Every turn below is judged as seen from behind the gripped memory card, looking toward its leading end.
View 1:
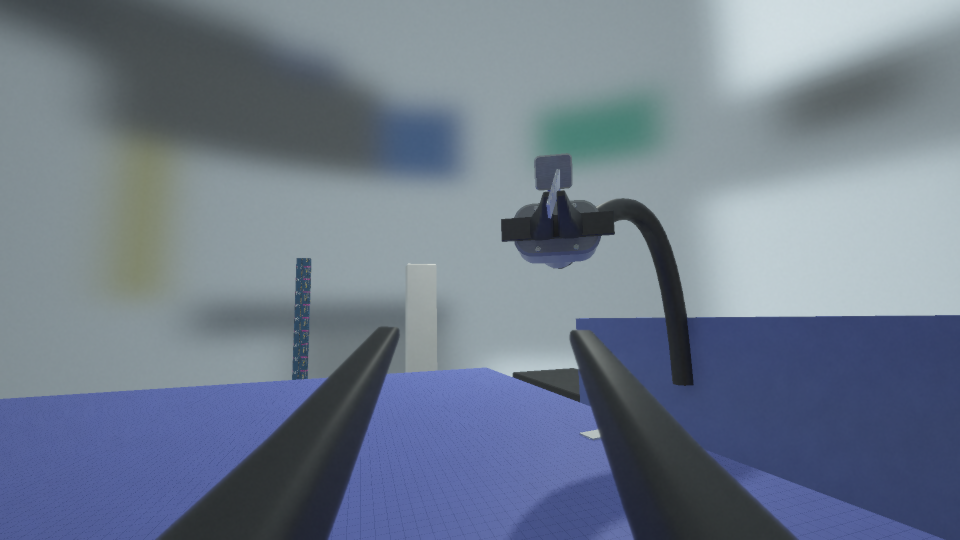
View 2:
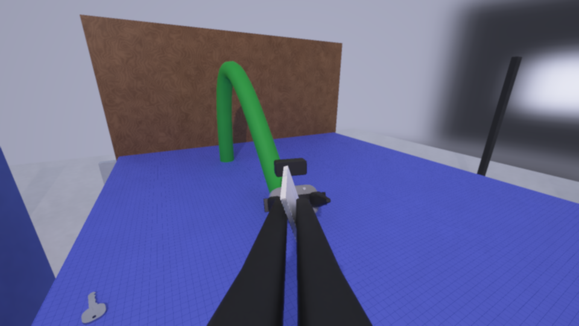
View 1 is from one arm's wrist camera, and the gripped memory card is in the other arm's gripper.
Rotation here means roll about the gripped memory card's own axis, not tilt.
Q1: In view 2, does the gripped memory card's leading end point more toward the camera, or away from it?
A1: Away

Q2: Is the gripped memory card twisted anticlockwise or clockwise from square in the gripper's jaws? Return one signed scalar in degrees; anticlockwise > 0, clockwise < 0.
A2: 18

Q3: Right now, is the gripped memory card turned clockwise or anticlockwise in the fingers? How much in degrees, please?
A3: Anticlockwise, 18°
